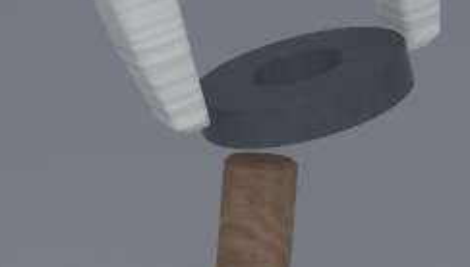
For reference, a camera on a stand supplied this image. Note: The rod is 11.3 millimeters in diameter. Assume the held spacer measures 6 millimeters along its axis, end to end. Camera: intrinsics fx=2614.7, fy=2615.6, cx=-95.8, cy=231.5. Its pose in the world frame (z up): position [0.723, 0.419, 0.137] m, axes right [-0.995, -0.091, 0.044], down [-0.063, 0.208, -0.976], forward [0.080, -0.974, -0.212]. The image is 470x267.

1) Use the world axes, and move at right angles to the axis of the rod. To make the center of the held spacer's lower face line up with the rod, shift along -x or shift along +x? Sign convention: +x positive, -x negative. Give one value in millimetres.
+6
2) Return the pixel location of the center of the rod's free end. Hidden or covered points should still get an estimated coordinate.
(261, 158)
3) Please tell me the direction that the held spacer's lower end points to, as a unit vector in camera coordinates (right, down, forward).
[0.29, 0.91, 0.31]
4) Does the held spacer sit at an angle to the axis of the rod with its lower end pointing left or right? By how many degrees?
18° right
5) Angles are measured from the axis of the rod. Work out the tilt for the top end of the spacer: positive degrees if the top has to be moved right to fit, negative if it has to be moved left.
+18°
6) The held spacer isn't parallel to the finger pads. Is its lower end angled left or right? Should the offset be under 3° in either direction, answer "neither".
neither
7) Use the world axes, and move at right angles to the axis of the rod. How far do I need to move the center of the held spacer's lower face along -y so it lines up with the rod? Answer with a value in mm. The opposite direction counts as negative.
+3
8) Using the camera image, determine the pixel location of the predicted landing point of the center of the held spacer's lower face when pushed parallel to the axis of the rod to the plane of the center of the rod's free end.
(303, 164)
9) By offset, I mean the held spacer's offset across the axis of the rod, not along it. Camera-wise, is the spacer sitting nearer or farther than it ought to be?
nearer
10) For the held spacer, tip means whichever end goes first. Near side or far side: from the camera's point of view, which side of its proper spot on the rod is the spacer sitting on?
Near side
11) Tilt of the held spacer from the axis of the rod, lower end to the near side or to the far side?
Far side
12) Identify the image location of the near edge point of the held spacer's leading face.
(311, 141)
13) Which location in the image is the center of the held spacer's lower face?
(307, 106)
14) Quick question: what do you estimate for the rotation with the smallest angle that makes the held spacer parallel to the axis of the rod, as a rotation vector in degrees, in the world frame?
[8, -19, 0]
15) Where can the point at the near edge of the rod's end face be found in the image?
(260, 163)
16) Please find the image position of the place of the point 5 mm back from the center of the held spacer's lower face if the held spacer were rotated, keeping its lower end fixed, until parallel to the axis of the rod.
(310, 73)
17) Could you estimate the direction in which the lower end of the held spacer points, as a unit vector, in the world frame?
[-0.32, -0.14, -0.94]
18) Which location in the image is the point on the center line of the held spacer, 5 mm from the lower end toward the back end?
(299, 75)
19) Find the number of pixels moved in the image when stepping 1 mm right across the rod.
6.7
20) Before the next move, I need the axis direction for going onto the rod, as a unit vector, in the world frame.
[0.00, 0.00, -1.00]
